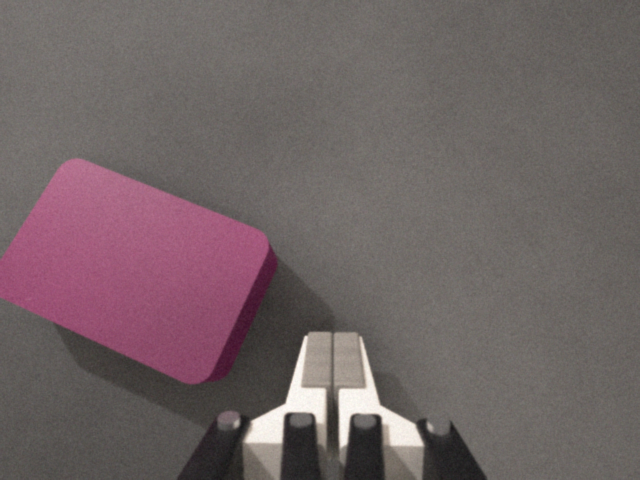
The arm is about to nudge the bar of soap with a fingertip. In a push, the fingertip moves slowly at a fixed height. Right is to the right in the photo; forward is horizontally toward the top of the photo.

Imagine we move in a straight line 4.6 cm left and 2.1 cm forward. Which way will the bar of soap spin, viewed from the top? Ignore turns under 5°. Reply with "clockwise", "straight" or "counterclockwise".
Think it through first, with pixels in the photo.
The push goes from [333, 363] to [197, 297].
In the photo, it goes mostly left.
The center of mass is at [145, 270]. Projected to the push's height, it's at [149, 272].
The push's line passes through the center of mass.
Pushing left, through the center of mass, slides it with almost no turn.
Answer: straight

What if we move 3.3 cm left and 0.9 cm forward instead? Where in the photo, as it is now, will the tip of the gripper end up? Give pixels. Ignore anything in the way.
[233, 334]
